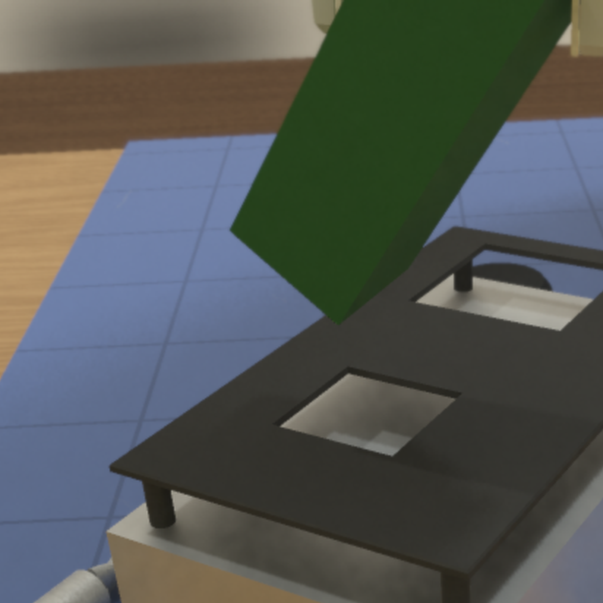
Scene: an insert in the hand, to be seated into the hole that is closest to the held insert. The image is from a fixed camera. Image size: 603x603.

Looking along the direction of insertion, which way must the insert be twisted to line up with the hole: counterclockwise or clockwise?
clockwise
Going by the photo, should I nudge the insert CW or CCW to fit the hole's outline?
Nudge it 2.0° CW.
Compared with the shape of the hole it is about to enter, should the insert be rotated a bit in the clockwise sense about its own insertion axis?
Yes
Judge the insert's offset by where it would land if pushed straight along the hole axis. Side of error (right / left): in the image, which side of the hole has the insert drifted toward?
Left
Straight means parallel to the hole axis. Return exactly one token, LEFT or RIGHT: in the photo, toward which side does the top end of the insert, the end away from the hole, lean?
RIGHT
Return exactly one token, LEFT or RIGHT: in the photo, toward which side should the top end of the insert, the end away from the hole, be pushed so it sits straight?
LEFT
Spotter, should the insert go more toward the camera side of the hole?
No
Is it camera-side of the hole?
Yes.
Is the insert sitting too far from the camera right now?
No
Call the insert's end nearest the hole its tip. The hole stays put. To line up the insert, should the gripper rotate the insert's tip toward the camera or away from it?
Rotate the tip 22.2° toward the camera.
